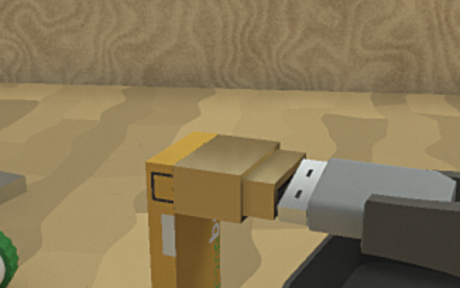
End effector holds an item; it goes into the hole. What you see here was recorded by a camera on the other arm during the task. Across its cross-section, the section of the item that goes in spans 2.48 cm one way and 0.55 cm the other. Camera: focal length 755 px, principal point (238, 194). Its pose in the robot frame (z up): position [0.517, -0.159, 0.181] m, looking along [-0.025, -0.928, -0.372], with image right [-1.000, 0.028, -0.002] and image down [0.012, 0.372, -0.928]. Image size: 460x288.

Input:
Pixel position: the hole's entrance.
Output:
(290, 185)
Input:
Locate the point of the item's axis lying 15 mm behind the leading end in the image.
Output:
(339, 195)
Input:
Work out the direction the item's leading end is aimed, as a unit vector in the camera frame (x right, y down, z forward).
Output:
[-0.93, -0.14, 0.35]
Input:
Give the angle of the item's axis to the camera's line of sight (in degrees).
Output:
73.6°
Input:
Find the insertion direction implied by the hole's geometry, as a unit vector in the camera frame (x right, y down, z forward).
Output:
[-0.92, -0.14, 0.36]
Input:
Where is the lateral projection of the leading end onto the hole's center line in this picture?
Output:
(301, 186)
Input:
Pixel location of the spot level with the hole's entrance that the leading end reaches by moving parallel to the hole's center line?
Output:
(279, 187)
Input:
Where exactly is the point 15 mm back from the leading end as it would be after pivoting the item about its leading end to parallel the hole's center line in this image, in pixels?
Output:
(339, 196)
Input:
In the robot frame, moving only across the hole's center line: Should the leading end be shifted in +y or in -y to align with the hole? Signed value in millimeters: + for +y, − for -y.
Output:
-9.9
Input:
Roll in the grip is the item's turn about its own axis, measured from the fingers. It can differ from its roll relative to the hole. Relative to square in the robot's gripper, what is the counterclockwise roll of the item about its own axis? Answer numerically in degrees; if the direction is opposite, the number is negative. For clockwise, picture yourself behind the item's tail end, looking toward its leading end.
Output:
21.1
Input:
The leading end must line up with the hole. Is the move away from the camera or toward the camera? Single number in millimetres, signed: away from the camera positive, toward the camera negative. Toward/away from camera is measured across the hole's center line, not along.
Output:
11.2
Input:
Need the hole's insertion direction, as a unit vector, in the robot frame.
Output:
[0.91, -0.41, 0.00]
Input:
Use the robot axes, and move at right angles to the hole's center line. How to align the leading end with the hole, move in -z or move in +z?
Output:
-z
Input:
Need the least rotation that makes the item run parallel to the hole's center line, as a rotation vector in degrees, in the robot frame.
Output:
[0, 0, -1]
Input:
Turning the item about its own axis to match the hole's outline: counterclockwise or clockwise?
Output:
Clockwise
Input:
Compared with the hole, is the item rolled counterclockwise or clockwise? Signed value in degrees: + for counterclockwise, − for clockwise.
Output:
15.3
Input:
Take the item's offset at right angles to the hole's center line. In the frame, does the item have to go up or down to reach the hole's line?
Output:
It has to go up in the frame.
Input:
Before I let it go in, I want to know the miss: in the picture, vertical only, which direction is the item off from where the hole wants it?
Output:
Down
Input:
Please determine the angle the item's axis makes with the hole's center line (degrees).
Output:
0.7°
